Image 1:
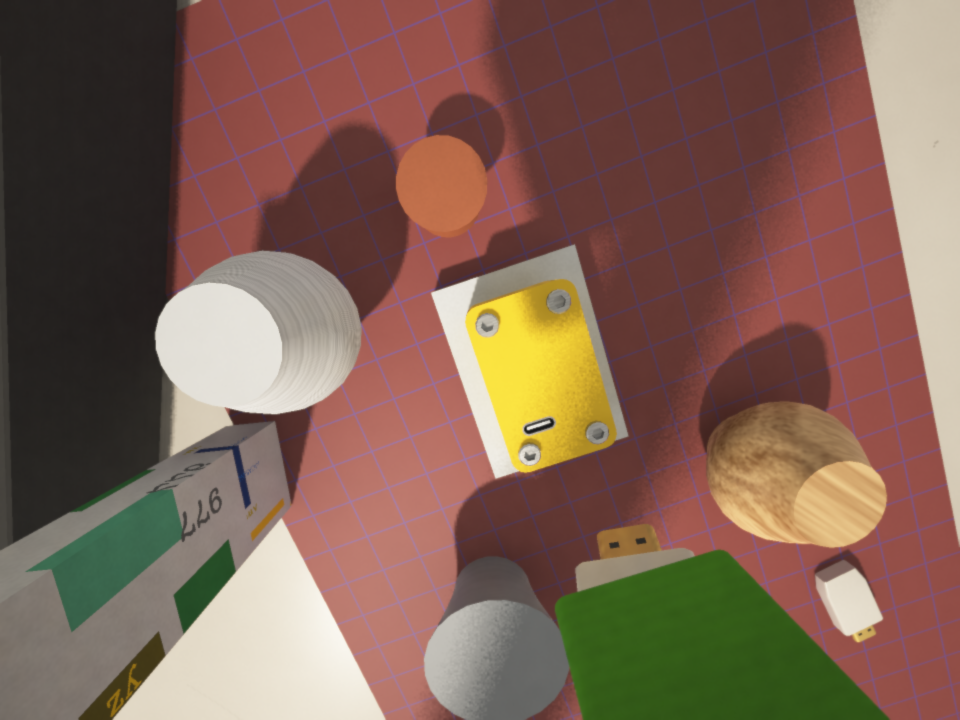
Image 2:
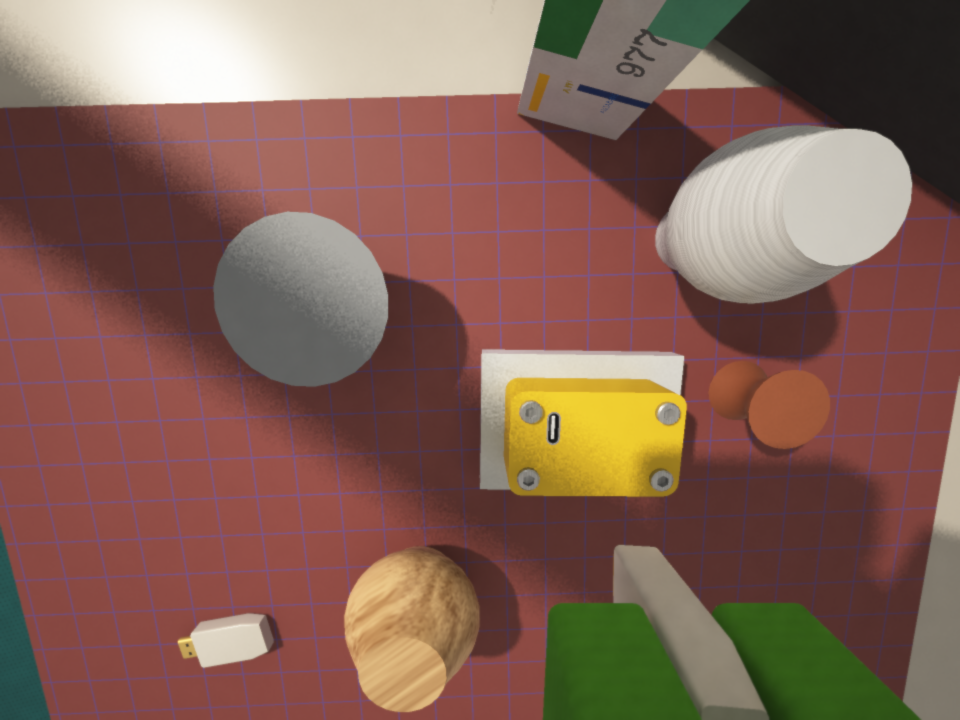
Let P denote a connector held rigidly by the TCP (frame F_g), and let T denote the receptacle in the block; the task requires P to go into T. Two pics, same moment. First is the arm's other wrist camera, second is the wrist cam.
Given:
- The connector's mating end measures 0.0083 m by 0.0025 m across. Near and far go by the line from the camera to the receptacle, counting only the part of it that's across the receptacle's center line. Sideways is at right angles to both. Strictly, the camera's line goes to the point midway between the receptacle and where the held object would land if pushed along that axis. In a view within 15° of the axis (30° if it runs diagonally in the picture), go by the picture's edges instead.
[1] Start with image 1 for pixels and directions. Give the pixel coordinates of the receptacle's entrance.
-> (539, 426)
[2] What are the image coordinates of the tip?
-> (624, 532)
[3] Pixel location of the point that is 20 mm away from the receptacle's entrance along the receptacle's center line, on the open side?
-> (553, 455)
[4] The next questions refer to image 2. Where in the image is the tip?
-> (621, 574)
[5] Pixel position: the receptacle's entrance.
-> (553, 428)
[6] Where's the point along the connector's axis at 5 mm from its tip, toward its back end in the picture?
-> (630, 592)
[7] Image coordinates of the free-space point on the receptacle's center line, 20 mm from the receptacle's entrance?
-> (570, 458)
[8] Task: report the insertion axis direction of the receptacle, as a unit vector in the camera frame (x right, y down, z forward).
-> [-0.02, -0.17, 0.99]
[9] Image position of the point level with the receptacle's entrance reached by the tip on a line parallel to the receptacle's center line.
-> (553, 444)
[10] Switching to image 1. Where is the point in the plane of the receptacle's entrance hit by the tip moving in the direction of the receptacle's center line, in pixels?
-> (554, 420)
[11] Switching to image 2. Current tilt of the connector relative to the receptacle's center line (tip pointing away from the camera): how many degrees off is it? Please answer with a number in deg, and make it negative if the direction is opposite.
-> +13
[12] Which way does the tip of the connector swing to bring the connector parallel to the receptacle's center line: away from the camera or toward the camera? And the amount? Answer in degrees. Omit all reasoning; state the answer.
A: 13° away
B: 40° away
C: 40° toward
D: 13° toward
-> D
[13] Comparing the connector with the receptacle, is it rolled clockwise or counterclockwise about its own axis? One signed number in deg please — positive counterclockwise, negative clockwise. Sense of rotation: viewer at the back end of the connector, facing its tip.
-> 0
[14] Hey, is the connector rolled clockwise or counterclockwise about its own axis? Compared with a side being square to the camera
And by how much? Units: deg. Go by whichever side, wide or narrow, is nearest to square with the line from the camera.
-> clockwise, 29°
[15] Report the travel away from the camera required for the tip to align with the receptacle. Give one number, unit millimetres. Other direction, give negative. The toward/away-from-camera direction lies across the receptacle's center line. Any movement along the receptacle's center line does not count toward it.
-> -4.0
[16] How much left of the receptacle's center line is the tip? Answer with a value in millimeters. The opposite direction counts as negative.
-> +2.1
